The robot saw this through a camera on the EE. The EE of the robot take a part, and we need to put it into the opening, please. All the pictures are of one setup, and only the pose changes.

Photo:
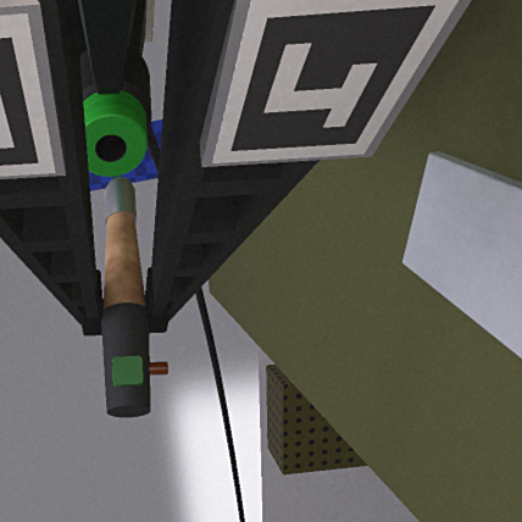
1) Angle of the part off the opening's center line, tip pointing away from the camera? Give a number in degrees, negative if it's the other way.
-3

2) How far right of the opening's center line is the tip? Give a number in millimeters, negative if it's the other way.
2

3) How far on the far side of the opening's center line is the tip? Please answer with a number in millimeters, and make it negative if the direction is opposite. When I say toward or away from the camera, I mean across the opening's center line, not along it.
-3

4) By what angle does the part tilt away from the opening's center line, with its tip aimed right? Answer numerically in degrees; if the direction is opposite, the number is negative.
-1
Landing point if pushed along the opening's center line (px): (118, 137)

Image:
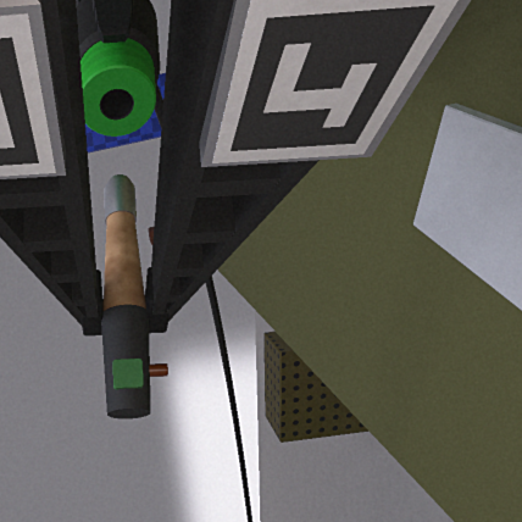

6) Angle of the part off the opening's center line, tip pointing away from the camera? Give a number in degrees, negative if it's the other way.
-2

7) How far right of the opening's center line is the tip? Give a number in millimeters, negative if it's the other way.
0

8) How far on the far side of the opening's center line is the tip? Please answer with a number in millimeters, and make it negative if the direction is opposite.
5

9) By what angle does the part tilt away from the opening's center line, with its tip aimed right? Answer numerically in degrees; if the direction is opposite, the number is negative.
0
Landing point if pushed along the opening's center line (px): (116, 121)
